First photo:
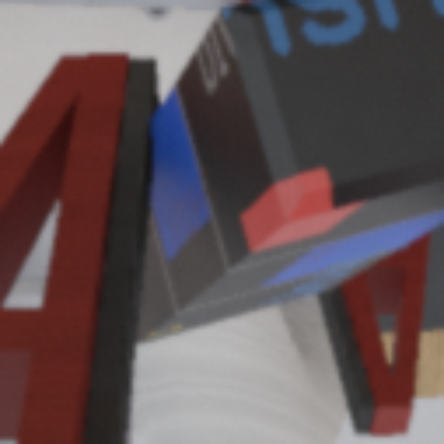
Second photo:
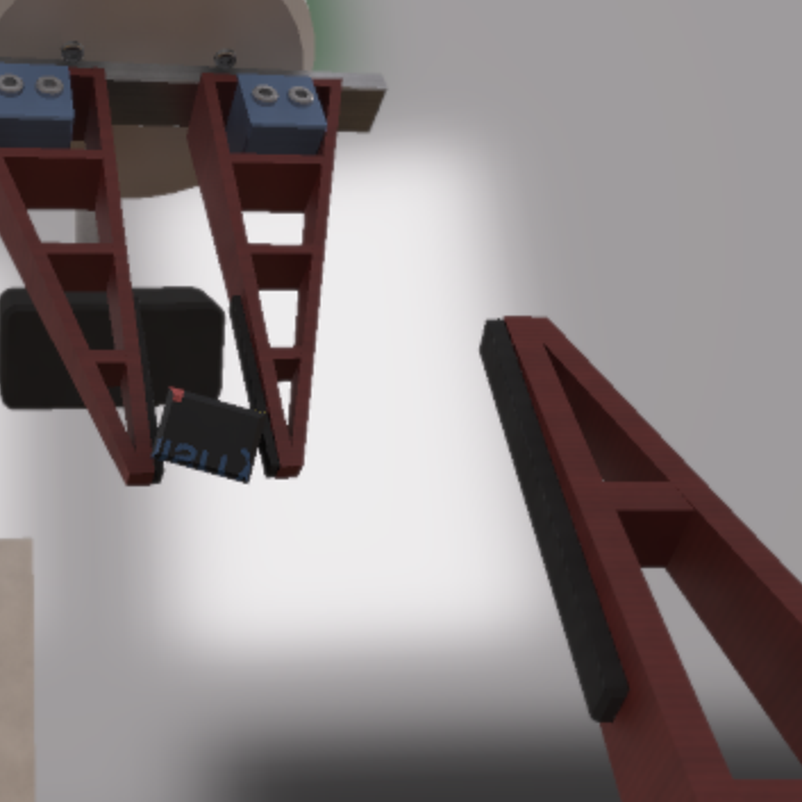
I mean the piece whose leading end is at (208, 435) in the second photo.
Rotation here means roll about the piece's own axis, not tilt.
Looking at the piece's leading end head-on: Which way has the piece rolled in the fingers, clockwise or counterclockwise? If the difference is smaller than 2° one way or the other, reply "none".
clockwise
